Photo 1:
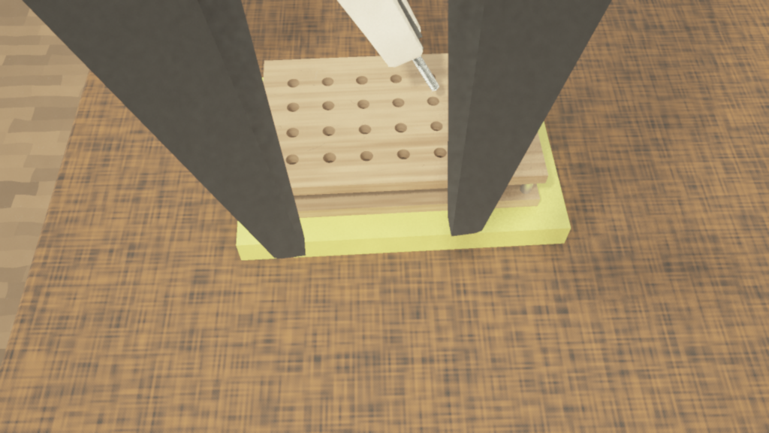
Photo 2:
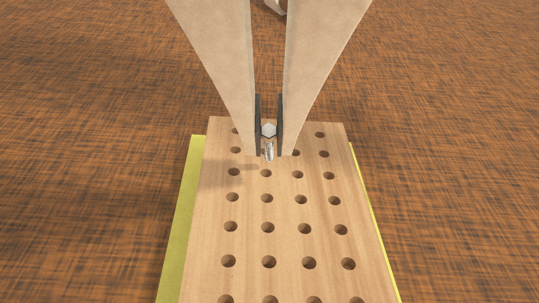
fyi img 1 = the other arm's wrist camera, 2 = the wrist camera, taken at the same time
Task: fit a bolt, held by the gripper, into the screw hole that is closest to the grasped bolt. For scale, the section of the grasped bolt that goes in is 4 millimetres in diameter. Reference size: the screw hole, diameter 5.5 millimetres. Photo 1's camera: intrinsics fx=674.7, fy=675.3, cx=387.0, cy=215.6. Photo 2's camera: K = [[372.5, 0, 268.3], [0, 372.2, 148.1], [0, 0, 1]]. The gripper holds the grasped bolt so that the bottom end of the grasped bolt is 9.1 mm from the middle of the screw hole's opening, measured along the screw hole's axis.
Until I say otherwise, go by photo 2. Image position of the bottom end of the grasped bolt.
(268, 157)

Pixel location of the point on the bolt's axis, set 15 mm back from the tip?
(268, 144)

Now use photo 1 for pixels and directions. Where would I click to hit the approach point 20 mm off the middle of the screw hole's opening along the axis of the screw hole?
(436, 68)

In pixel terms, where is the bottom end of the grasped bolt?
(435, 87)

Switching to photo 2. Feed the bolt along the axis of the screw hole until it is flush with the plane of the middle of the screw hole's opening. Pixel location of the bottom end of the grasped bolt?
(267, 172)

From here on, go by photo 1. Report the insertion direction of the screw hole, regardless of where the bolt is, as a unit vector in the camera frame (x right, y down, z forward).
[-0.01, 0.55, 0.84]

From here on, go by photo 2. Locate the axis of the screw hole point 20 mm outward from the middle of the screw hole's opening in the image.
(269, 138)

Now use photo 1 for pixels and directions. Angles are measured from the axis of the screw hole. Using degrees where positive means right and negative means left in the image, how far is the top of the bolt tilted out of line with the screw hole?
-28°

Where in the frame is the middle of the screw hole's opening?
(433, 101)

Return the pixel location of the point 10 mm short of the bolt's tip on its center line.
(425, 72)

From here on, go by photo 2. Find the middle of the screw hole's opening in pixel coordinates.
(266, 173)

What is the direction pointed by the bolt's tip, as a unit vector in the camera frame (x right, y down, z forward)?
[0.00, 0.39, 0.92]

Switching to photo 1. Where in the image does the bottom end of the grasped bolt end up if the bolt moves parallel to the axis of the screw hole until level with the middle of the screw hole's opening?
(433, 102)
